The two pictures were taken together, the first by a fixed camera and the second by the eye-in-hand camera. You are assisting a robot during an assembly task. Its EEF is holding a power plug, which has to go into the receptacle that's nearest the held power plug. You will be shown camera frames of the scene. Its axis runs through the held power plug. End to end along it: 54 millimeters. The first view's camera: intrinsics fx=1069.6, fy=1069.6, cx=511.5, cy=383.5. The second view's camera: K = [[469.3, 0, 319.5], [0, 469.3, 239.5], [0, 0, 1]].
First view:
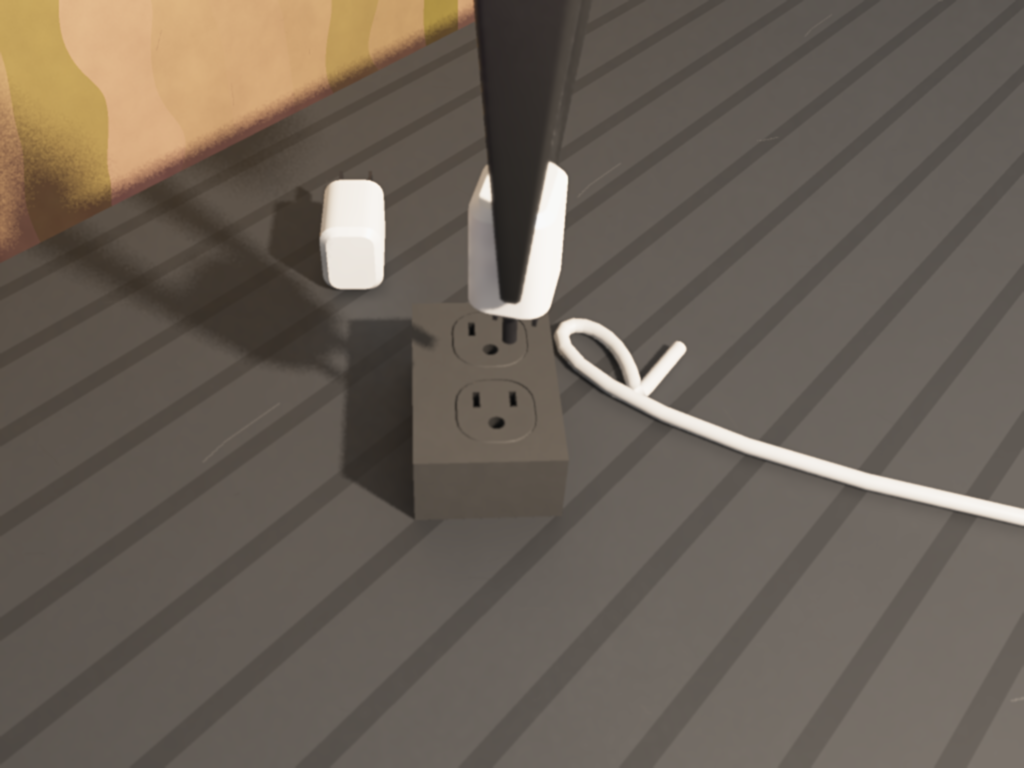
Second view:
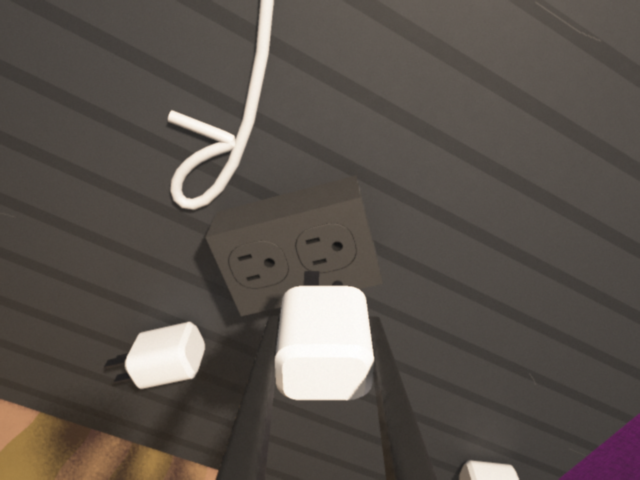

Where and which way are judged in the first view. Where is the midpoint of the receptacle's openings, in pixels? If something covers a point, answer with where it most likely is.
[495, 410]

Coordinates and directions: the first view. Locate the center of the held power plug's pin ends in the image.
[512, 328]

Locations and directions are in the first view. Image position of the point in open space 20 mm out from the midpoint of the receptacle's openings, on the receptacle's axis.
[497, 368]

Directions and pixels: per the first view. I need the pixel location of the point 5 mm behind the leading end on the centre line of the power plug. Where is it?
[513, 316]

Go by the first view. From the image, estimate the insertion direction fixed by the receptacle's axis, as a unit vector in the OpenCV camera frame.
[-0.05, 0.70, 0.71]

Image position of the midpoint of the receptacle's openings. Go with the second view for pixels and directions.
[326, 249]

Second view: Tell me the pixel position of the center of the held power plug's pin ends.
[323, 284]

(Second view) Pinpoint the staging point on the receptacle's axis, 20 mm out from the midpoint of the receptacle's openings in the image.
[326, 270]

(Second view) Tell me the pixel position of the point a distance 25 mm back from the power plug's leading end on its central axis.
[324, 321]

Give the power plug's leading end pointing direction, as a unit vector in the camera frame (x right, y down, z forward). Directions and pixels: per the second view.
[0.00, -0.49, 0.87]

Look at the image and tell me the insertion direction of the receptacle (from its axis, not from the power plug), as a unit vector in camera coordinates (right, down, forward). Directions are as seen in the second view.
[0.00, -0.48, 0.88]

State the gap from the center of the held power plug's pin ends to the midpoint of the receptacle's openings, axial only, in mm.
37.7 mm

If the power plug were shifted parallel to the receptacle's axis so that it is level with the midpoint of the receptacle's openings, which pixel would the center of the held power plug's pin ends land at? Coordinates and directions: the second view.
[323, 242]

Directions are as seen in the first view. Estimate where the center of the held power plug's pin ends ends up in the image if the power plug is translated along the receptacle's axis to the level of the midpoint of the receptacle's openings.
[507, 409]

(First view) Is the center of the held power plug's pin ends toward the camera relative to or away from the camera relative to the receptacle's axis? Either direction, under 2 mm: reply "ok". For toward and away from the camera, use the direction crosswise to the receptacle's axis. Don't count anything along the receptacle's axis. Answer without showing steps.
ok

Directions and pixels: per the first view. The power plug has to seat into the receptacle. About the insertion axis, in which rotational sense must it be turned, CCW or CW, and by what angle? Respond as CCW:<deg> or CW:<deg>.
CCW:16

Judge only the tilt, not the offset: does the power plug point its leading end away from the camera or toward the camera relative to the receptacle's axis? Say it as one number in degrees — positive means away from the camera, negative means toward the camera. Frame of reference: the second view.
-1

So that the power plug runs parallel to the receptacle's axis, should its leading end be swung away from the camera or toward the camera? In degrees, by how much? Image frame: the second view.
Away, 1°
